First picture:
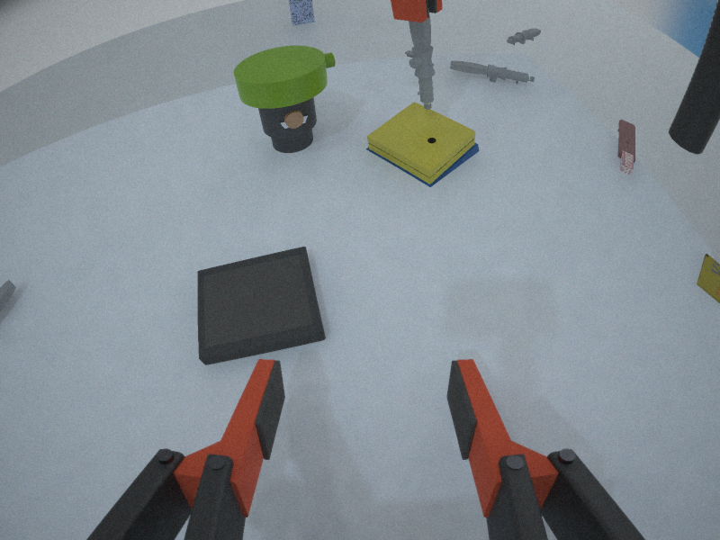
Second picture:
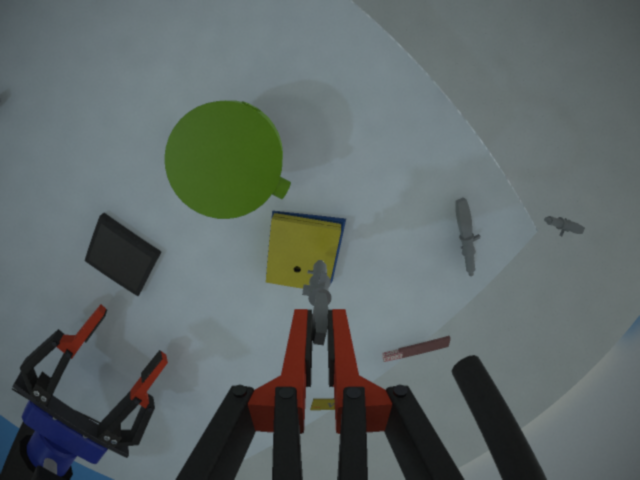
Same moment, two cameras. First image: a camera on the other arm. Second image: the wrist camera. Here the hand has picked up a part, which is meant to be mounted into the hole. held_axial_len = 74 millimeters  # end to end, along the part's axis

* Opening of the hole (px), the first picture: (431, 140)
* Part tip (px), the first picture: (427, 107)
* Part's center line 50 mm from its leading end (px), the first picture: (421, 35)
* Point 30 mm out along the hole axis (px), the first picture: (430, 101)
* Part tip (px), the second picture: (319, 262)
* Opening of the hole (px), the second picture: (297, 269)
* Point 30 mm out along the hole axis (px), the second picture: (292, 294)
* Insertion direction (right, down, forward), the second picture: [0.04, -0.44, 0.90]
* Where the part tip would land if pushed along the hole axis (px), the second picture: (320, 255)
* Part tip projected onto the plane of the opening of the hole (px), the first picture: (428, 120)
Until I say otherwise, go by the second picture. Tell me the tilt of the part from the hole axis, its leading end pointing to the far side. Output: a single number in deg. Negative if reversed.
4
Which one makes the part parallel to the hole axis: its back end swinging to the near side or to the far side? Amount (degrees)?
Far side, 4 deg
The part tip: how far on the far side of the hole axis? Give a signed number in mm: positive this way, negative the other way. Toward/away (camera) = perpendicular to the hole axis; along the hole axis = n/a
-13.8
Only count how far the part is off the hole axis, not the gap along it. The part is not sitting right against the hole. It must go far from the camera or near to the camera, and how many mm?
Far from the camera, by 13.8 mm.
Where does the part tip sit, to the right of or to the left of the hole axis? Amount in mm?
Right, 14.6 mm
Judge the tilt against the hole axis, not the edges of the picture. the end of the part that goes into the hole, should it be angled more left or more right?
right
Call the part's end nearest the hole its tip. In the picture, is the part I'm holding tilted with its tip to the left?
Yes
